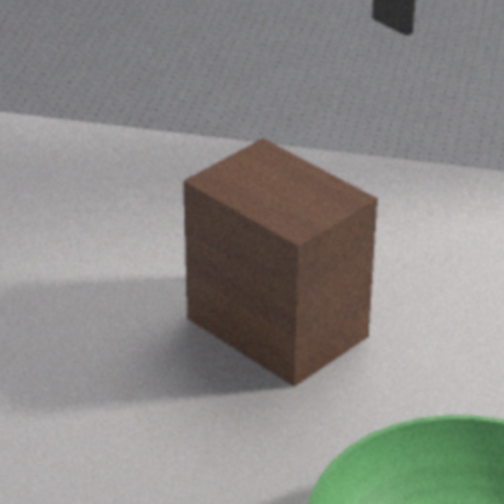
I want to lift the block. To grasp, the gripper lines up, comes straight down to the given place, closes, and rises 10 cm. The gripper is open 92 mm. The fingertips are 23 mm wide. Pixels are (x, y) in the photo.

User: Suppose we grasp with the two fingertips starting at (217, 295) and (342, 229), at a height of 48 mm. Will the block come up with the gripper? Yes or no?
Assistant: Yes
